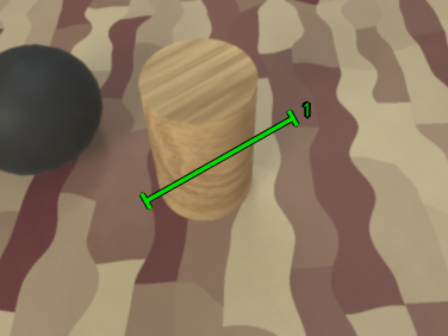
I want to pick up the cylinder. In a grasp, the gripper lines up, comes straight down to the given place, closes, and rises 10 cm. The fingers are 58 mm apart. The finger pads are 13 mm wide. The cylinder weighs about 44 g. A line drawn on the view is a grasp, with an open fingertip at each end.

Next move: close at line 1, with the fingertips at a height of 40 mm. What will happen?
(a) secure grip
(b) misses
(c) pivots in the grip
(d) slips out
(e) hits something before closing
d
